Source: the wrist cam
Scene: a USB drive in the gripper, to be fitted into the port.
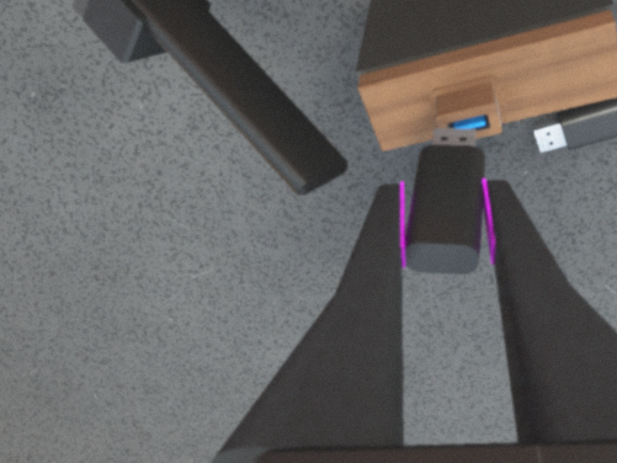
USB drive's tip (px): x=454, y=134
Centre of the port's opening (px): x=468, y=125
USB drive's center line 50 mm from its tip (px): x=441, y=251
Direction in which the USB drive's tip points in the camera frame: [0.12, -0.66, 0.74]
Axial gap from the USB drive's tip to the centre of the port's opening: 10.1 mm
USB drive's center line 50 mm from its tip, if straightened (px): x=455, y=249
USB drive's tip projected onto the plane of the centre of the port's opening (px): x=454, y=116
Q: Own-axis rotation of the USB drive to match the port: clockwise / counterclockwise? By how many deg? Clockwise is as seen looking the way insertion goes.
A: Counterclockwise, 15°
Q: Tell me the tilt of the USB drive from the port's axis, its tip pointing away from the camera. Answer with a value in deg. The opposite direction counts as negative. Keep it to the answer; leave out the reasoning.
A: -1
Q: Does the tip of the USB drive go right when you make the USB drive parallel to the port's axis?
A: No
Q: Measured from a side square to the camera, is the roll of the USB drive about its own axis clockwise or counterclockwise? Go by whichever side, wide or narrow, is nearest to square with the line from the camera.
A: Counterclockwise
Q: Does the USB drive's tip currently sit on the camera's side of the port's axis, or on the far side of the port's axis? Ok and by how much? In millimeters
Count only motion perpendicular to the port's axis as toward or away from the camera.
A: Camera's side, 3.5 mm
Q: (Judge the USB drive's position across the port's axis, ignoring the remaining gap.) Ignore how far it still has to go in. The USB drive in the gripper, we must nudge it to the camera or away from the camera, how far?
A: Away from the camera, 3.5 mm.
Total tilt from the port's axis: 4°
